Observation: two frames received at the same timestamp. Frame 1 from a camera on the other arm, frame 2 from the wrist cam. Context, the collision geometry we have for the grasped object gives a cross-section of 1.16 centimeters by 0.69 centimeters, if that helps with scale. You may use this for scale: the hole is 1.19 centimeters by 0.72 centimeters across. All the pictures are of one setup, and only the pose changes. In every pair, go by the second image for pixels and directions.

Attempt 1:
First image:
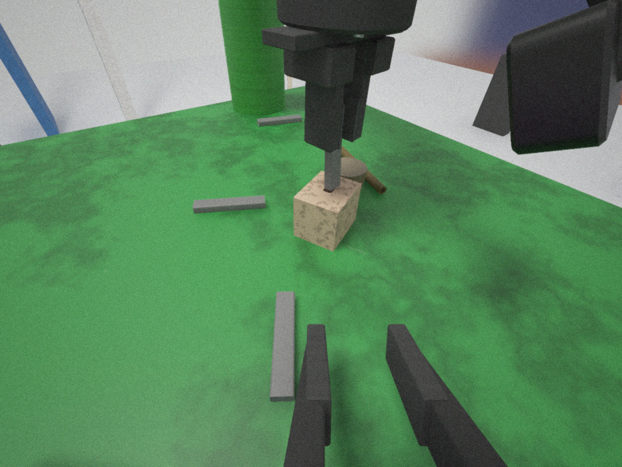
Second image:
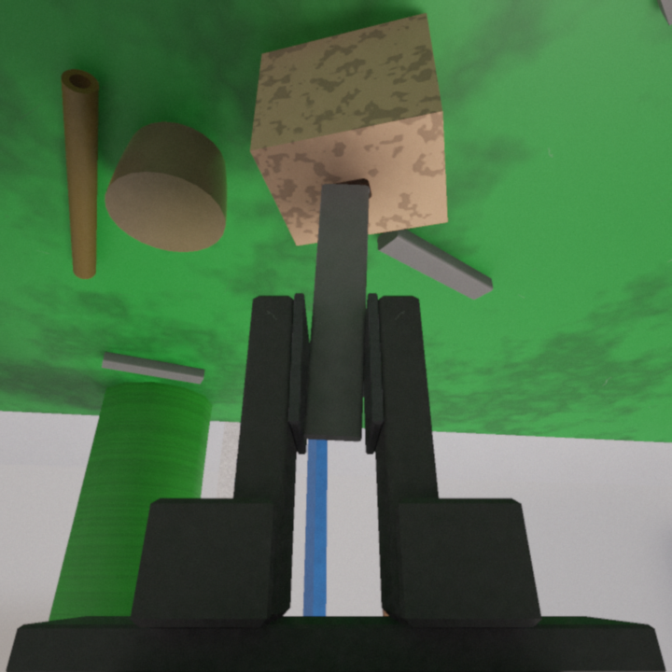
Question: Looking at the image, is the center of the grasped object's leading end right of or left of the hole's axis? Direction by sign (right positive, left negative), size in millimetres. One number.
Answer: -0.4
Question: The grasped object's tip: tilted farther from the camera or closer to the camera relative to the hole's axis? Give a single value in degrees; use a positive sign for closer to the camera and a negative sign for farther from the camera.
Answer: 7
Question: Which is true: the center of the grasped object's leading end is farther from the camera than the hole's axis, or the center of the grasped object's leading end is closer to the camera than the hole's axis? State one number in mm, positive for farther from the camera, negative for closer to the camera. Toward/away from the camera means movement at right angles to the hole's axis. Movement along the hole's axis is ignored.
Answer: -1.4
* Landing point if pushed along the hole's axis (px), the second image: [345, 188]

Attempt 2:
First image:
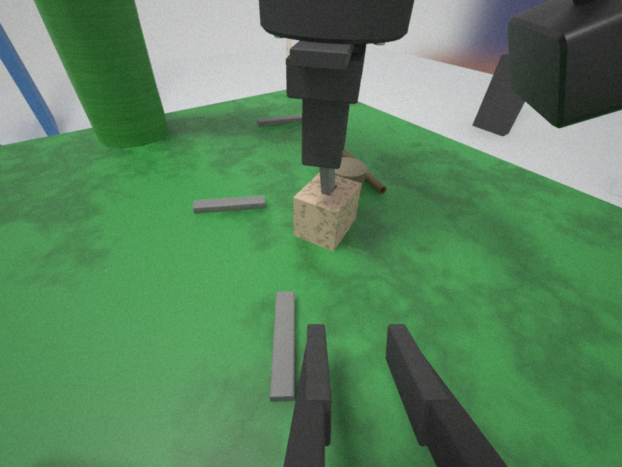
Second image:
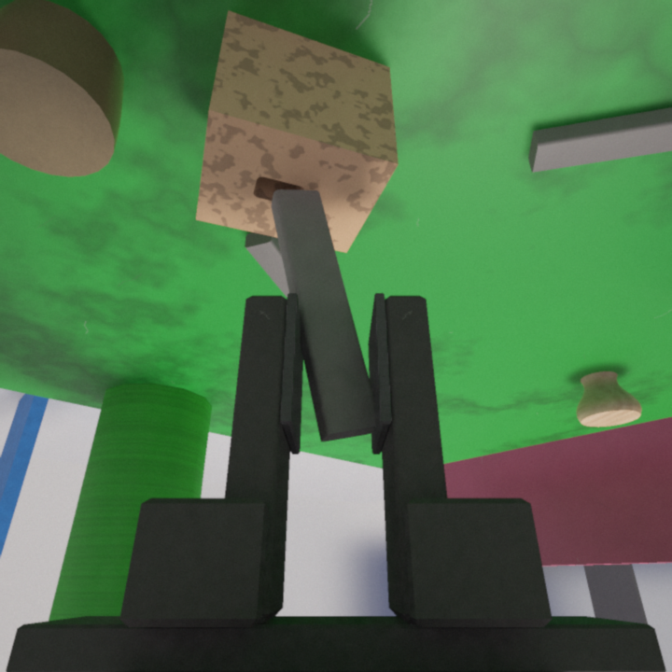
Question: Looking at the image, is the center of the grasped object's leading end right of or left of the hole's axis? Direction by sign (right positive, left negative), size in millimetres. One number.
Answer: 4.1
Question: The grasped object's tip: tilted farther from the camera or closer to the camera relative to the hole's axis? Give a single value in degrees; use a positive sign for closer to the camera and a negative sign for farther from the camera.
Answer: 3
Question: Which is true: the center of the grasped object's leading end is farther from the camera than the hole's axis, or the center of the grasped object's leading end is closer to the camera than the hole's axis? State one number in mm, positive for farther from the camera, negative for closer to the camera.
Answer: 0.5
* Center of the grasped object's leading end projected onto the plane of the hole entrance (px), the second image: [295, 195]
